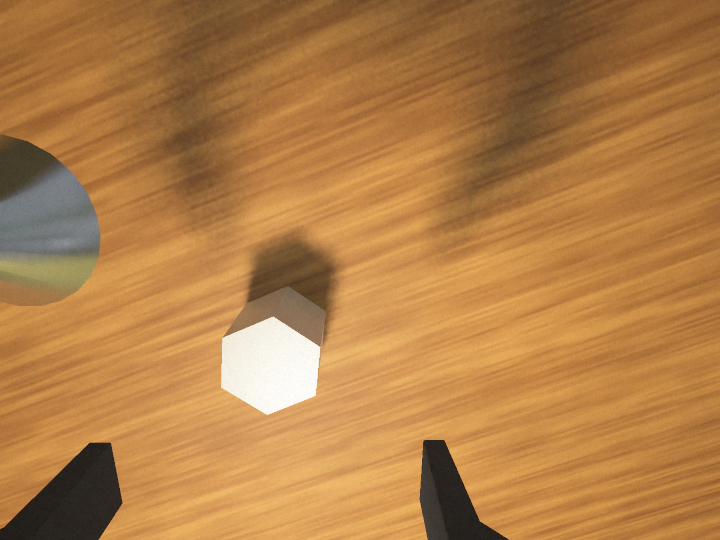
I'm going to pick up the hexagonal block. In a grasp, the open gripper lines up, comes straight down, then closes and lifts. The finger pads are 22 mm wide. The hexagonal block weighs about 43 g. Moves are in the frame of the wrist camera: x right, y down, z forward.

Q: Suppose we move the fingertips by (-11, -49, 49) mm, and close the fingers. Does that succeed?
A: No.

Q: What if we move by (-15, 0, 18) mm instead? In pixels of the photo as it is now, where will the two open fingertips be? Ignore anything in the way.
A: (105, 446) and (369, 444)

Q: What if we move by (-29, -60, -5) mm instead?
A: (0, 267) and (321, 269)
